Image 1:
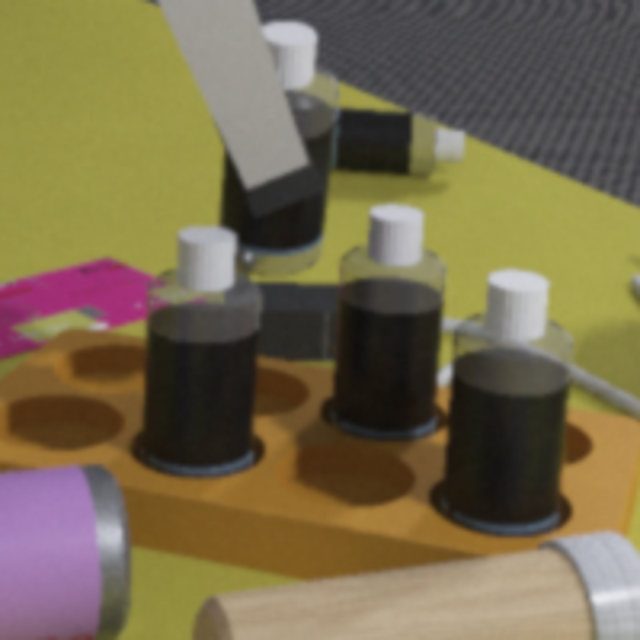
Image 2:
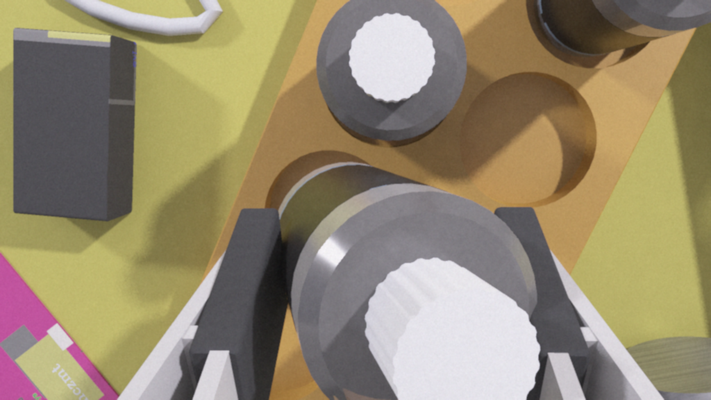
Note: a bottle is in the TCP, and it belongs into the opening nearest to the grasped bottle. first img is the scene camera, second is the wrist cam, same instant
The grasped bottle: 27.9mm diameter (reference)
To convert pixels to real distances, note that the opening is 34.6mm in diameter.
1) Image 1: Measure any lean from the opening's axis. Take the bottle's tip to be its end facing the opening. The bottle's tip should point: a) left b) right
b
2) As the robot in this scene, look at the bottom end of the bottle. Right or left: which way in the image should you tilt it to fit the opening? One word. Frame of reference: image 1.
right
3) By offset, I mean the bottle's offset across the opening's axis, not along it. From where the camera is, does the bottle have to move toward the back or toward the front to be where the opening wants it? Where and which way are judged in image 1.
back
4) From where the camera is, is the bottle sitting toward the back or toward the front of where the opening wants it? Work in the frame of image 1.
front
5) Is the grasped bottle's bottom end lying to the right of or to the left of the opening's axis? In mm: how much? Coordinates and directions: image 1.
4.2 mm right
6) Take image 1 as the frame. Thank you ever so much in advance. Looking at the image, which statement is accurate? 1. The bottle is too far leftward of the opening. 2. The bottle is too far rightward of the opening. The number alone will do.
2
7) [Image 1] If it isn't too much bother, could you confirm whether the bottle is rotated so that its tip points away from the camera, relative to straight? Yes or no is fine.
Yes
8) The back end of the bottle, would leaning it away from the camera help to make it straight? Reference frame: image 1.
Yes
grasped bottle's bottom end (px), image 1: (269, 252)
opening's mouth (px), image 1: (246, 390)
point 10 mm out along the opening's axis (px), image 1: (248, 355)
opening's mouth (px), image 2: (329, 216)
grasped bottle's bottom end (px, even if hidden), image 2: (345, 233)
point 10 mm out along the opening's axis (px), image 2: (325, 222)
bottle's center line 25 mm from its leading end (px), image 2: (373, 263)
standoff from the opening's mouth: 42.0 mm
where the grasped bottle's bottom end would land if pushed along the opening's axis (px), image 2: (356, 203)
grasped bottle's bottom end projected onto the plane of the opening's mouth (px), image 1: (261, 401)
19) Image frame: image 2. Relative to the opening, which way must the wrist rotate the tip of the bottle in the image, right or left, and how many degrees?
Right, 14 degrees
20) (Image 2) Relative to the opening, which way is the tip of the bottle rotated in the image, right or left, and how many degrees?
Left, 14 degrees
